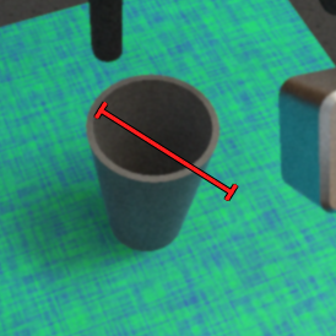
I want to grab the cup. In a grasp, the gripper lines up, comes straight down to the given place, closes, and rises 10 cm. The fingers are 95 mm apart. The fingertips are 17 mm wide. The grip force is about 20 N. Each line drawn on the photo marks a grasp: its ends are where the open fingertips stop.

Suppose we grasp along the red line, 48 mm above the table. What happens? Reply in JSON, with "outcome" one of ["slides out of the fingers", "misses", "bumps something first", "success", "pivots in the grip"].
{"outcome": "success"}
